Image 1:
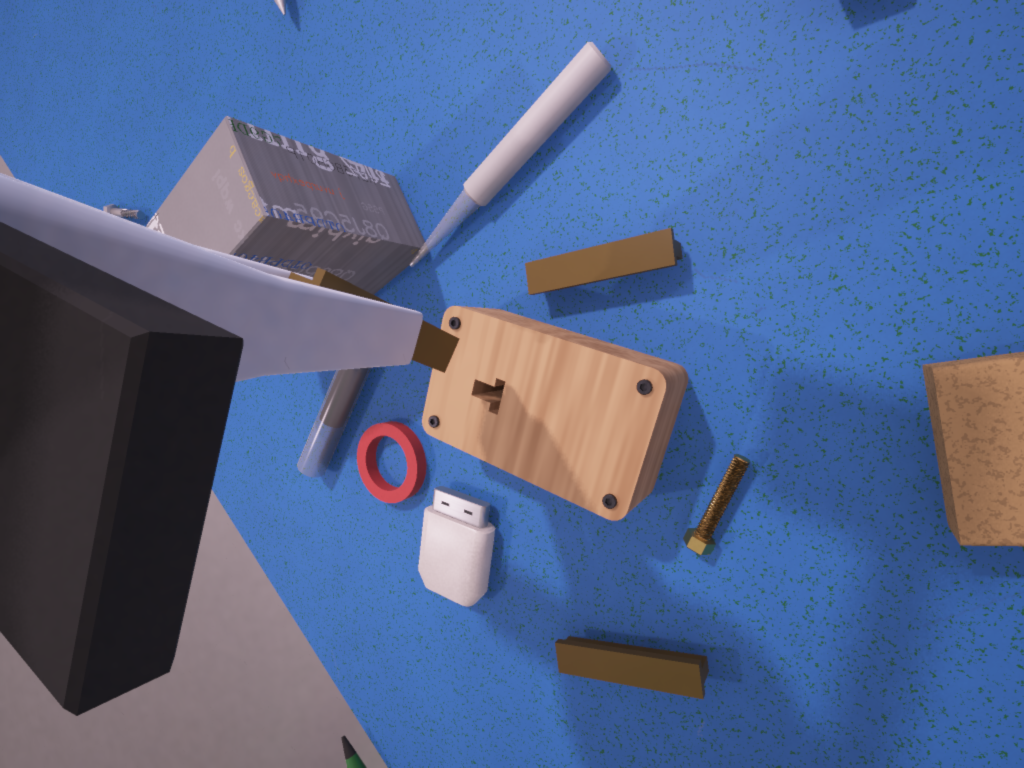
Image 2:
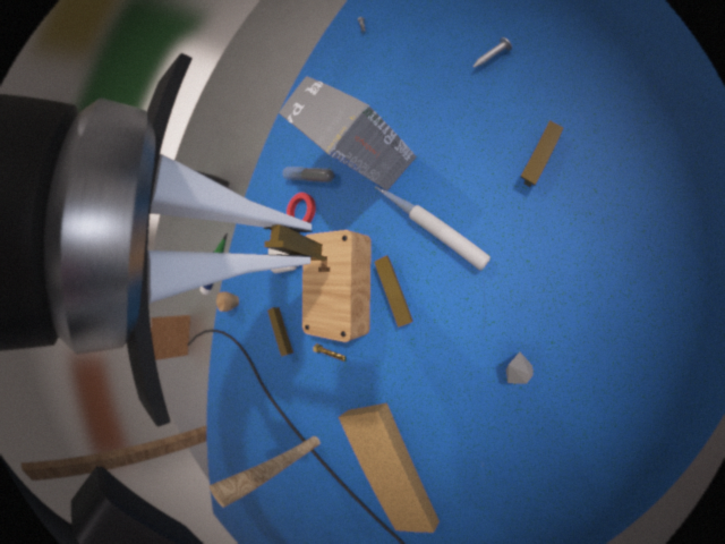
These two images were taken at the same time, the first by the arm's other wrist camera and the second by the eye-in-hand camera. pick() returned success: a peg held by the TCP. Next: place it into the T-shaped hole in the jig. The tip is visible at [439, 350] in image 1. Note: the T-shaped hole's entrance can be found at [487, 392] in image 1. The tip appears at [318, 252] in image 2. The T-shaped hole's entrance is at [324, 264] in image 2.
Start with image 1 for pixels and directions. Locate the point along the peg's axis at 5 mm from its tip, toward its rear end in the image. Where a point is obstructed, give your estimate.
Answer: [428, 345]
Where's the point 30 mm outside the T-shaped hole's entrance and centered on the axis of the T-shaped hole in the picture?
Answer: [425, 403]
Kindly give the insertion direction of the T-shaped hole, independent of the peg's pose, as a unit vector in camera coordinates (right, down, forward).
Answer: [0.50, -0.09, 0.86]
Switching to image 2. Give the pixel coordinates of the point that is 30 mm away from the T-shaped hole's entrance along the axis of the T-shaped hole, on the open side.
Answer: [293, 262]
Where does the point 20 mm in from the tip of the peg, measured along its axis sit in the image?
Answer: [303, 246]
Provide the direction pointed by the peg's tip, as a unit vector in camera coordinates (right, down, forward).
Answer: [0.26, 0.09, 0.96]
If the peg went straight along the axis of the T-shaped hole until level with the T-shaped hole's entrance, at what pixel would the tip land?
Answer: [338, 254]
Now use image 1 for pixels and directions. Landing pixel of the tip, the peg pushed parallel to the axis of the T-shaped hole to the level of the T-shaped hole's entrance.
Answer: [480, 348]
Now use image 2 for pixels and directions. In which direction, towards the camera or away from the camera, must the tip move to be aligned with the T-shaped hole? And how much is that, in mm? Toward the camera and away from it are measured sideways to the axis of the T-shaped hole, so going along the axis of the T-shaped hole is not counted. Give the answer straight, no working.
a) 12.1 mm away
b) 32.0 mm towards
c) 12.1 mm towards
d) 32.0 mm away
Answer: a
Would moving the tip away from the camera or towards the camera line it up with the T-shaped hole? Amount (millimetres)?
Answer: 12.1 mm away
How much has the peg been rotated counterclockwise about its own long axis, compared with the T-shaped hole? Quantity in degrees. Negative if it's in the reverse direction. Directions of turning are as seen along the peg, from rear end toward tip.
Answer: -2
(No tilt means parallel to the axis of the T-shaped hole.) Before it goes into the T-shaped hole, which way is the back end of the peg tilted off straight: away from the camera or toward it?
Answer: The back end is tilted 16° toward the camera.
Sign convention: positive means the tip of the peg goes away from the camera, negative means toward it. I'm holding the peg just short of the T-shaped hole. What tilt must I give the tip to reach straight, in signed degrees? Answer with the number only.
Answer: -16
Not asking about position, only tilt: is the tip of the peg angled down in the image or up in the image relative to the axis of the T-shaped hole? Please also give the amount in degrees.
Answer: 6 degrees down
